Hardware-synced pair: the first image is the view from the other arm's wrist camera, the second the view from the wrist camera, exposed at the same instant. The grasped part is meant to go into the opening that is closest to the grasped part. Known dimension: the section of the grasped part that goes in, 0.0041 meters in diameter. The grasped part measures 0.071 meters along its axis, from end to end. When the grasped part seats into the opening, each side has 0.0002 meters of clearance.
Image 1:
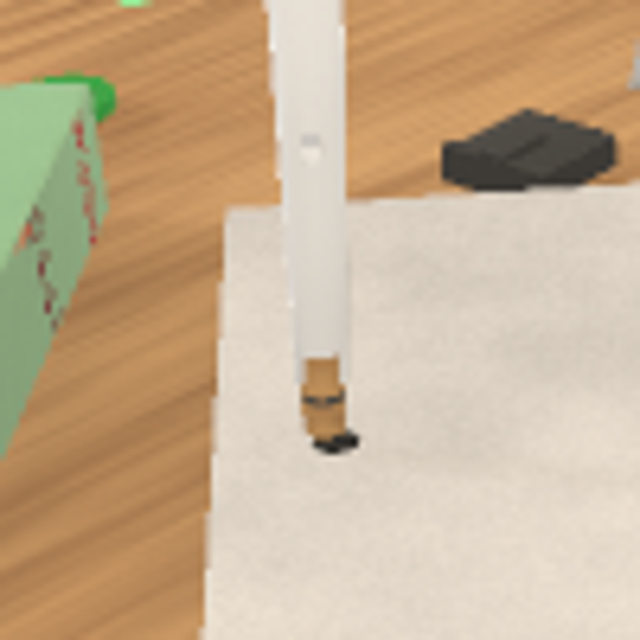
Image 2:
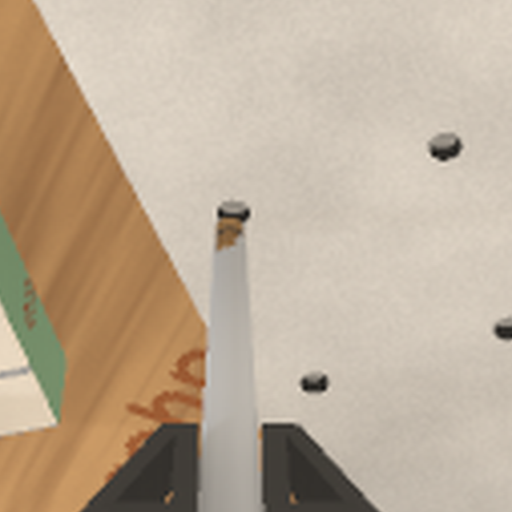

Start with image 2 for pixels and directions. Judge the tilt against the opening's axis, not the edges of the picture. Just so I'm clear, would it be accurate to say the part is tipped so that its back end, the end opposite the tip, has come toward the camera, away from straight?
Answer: Yes

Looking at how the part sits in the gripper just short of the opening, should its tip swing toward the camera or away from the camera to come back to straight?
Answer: Its tip should swing 6° toward the camera.

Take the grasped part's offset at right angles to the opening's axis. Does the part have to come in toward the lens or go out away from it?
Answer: in

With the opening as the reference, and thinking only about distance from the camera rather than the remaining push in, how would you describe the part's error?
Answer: Further from the camera than the target

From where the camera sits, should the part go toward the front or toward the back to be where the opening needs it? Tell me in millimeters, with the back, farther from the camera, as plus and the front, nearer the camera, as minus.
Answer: -1.2 mm
